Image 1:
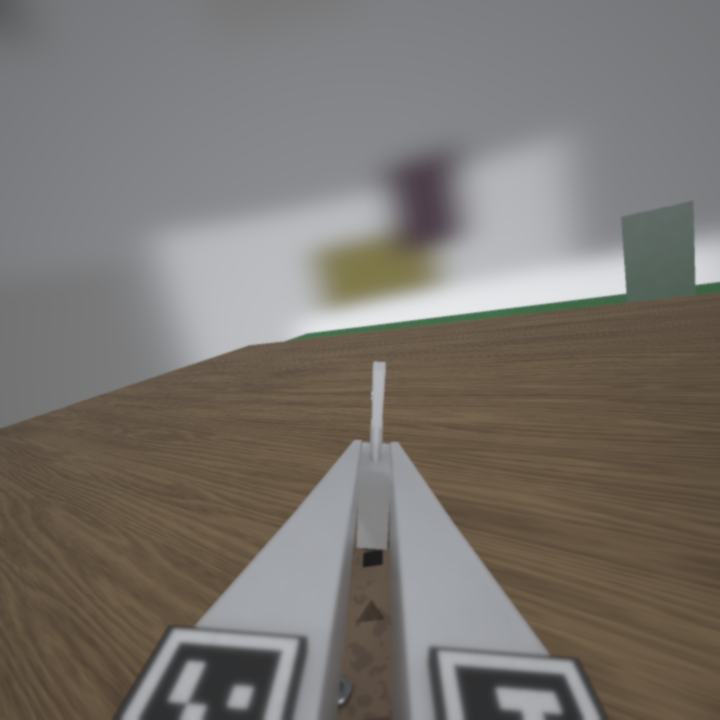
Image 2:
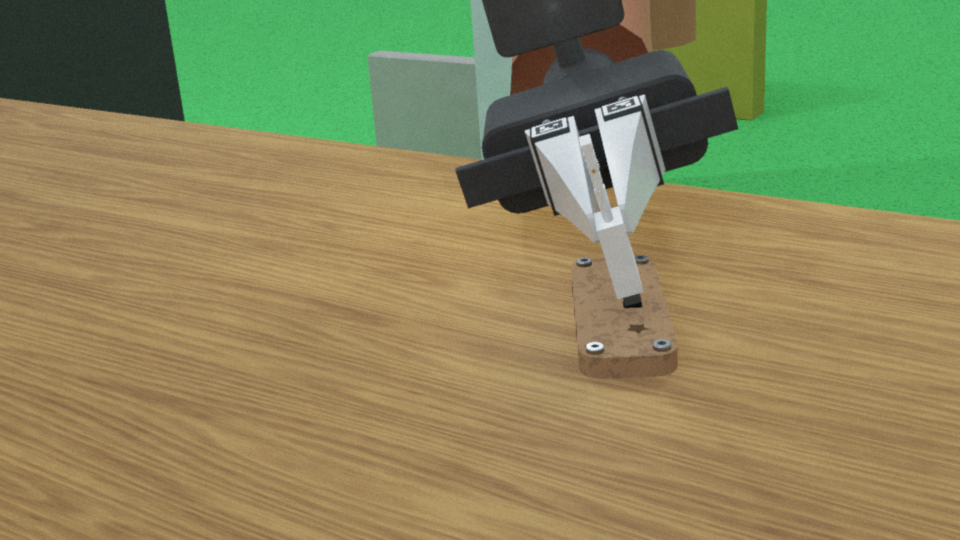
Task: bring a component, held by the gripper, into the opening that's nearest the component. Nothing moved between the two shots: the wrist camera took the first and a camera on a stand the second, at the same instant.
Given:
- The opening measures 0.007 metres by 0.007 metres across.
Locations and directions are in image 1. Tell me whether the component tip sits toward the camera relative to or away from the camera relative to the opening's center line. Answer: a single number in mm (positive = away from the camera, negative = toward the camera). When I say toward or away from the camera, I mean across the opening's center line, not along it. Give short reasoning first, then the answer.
Image 1: bottom at [371, 544], opening at [372, 558]
Image 2: bottom at [632, 300], opening at [632, 304]
Let g be the gap along the axis, d the offset away from image 1's camera, and s the offset to the right in image 1
s ≈ 0.8 mm
In image 1 it looks 4.3 mm out along the axis: 0.77 g + 0.64 d = 4.3
In image 2 it looks 1.3 mm out along the axis: 0.91 g - 0.39 d - 0.11 s = 1.3
Solving: g = 2.9 mm, d = 3.2 mm
Answer: 3.2

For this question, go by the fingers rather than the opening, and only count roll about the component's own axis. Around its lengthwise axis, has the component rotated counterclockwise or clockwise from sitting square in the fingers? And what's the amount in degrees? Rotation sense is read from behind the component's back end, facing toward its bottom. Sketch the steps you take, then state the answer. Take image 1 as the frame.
Across its bottom, its midline runs from [362, 543] to [381, 544]
Square in the fingers, that would run from [362, 543] to [381, 544]
So it's rolled about 0°
Answer: 0°

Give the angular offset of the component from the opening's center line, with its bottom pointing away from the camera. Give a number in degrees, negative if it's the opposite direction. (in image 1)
3

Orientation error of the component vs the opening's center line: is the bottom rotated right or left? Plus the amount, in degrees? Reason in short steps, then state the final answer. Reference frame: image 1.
Bottom at [371, 544]
50 mm back along its center line: [377, 407]
If it were straight, that would be at [339, 409]
The difference has a component of 37.3 px right
At about 3.17 px/mm, that's 37.3 / 3.17 = 11.8 mm
Its back end leans asin(11.8 / 50) = 14° that way, so its bottom points left
Answer: 14° left
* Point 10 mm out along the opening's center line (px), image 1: [366, 533]
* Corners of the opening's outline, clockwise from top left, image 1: [363, 552], [383, 549], [383, 564], [362, 567]
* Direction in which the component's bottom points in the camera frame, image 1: [-0.03, 0.97, 0.24]
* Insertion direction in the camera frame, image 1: [0.21, 0.95, 0.21]
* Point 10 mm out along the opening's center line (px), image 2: [632, 279]
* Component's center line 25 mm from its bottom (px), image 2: [614, 239]
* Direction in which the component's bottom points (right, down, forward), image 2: [0.31, 0.89, 0.34]
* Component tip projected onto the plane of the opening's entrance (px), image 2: [632, 307]
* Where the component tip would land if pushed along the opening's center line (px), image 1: [373, 551]
